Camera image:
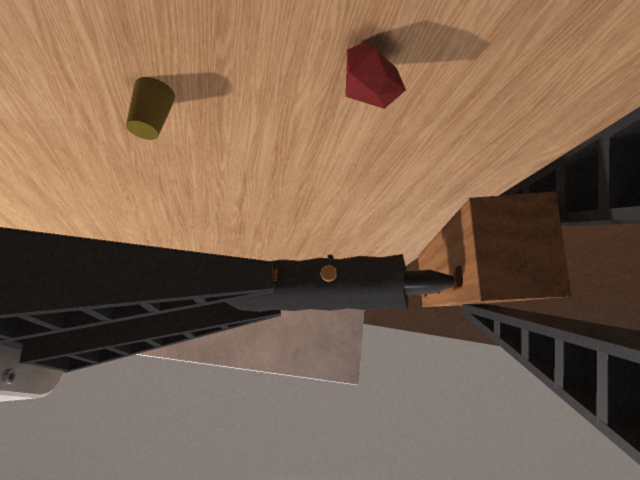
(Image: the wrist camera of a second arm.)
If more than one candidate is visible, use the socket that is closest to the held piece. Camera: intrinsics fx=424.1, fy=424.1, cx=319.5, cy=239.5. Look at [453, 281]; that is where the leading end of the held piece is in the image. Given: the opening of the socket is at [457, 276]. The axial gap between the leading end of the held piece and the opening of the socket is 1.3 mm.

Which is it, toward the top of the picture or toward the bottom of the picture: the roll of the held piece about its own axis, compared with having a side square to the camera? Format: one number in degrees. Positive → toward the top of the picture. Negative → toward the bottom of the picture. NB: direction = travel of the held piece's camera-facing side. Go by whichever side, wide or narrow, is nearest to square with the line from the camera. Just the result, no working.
17
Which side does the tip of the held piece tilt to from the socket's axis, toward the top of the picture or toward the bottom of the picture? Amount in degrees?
down, 1°
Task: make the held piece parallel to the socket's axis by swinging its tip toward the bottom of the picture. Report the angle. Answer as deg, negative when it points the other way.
-1
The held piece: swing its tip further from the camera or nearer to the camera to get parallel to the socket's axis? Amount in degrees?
further, 9°
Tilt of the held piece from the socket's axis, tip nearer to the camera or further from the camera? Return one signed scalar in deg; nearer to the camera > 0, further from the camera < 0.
9
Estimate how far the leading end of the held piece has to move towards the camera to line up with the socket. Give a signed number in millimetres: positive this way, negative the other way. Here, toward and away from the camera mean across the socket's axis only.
0.4
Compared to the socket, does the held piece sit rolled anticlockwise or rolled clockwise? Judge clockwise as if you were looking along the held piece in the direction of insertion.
anticlockwise
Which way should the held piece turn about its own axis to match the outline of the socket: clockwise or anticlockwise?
clockwise
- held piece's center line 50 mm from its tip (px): [290, 286]
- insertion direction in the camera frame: [0.99, -0.06, -0.10]
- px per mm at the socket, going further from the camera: 0.8
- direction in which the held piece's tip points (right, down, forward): [0.97, -0.05, -0.25]
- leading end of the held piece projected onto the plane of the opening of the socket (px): [458, 281]
